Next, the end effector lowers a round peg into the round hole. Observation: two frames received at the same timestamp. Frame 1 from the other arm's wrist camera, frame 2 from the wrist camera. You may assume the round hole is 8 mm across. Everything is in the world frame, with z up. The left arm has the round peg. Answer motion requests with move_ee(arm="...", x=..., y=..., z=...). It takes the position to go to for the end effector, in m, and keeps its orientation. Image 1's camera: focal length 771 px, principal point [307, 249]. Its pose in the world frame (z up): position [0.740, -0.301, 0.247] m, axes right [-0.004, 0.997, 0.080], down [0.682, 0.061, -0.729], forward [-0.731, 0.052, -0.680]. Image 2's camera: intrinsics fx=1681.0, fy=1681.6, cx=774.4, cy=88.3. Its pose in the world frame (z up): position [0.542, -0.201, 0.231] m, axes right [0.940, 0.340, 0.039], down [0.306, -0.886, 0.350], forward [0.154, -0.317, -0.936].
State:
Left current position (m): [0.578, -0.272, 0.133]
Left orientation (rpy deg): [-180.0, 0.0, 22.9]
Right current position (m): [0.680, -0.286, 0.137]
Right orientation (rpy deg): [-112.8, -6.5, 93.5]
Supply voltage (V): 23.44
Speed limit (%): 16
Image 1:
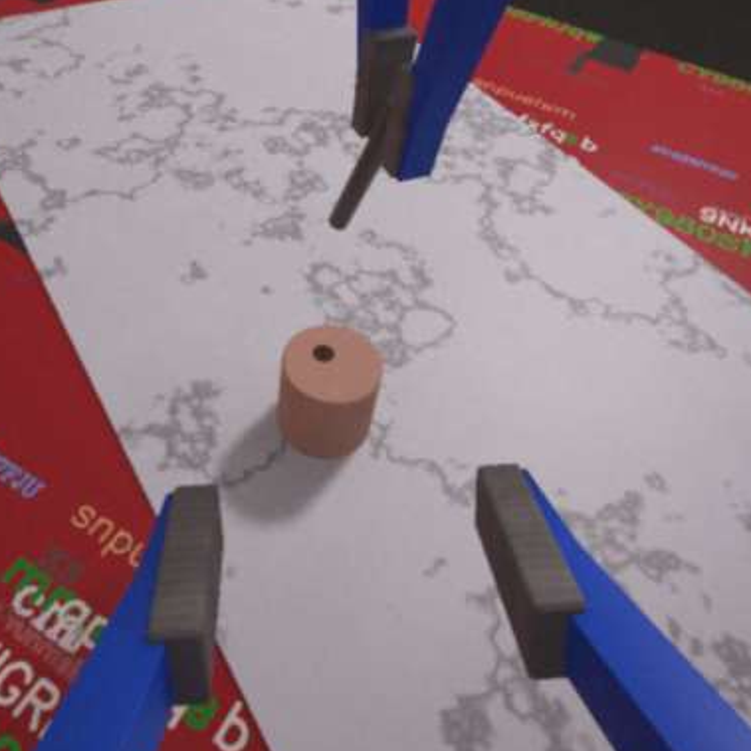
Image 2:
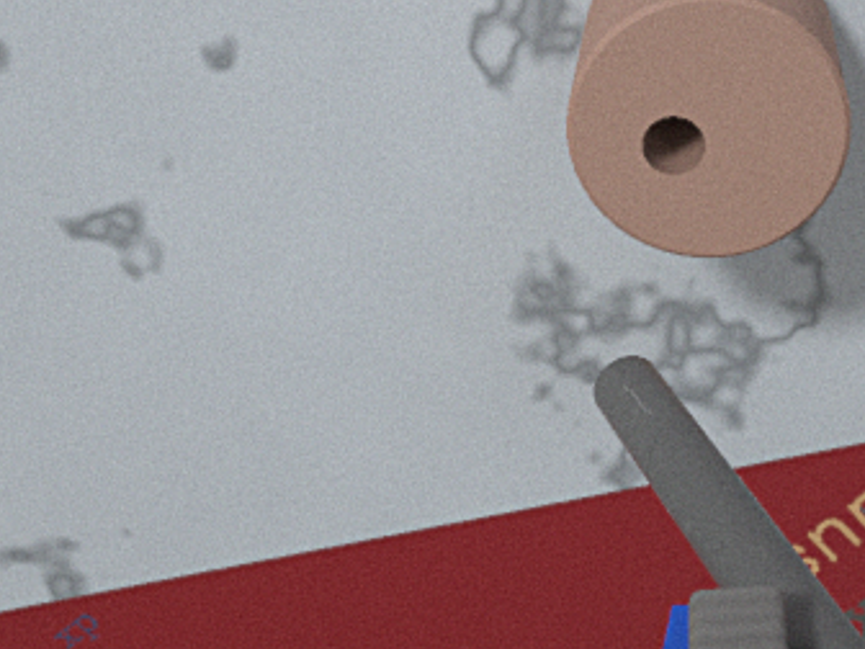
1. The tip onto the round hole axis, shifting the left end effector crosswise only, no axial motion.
move_ee(arm="left", x=0.581, y=-0.271, z=0.133)
